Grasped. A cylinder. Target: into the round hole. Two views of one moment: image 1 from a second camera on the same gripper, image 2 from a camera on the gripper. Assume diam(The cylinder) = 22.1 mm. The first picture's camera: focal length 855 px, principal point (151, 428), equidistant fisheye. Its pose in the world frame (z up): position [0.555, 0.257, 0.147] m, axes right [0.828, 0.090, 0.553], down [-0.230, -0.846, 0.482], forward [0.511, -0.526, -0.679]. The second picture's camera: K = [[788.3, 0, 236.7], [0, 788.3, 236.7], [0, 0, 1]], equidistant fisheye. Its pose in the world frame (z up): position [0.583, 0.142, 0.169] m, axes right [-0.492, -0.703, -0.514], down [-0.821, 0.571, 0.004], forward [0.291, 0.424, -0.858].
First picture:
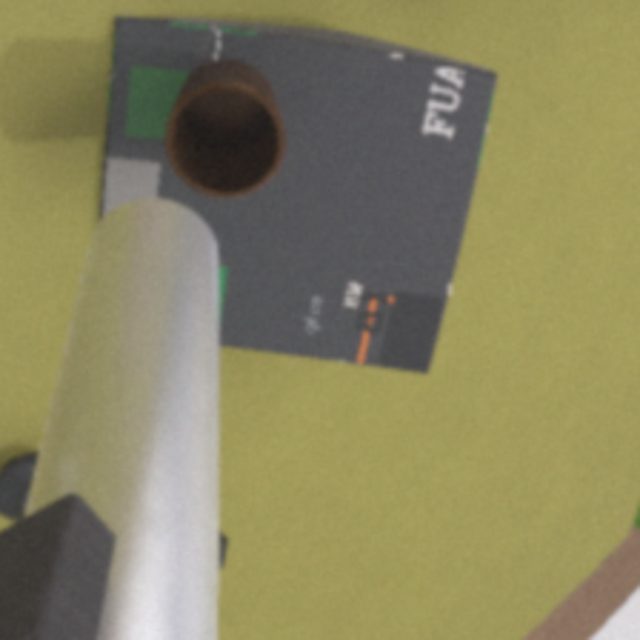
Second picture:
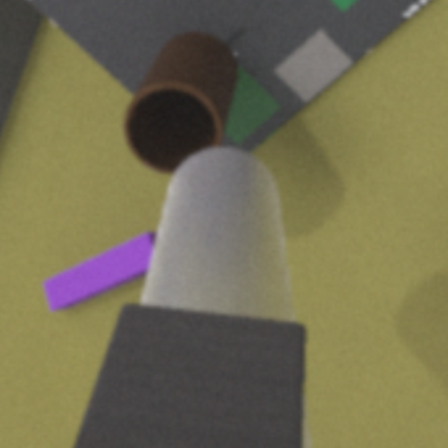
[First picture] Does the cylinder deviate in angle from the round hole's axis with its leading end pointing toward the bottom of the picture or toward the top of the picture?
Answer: Up

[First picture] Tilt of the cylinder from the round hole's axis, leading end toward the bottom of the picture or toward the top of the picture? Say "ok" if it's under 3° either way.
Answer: Up

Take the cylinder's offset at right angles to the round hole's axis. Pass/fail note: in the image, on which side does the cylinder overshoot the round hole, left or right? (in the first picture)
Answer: Left

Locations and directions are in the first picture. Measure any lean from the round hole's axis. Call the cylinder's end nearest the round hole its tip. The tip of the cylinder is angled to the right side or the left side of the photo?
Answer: It is angled to the left side.

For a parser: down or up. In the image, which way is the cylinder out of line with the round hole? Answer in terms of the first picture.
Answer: down

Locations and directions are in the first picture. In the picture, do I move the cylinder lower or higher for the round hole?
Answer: Move it higher in the picture.
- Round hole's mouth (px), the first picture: (225, 141)
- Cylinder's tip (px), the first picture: (152, 256)
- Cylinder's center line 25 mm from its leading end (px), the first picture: (143, 340)
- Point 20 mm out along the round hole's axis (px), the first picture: (224, 163)
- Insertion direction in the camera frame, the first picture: [0.09, -0.52, 0.85]
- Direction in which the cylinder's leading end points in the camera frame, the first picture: [0.06, -0.66, 0.75]
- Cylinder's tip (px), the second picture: (223, 200)
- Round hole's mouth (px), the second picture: (172, 130)
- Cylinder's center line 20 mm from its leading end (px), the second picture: (221, 239)
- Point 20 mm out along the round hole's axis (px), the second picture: (157, 166)
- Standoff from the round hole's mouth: 38 mm
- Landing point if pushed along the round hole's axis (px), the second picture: (239, 125)
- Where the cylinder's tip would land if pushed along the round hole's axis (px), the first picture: (168, 195)

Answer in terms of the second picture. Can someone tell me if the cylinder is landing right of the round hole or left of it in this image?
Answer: It's landing right of it.

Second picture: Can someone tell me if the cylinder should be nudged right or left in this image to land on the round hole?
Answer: It should be nudged left.
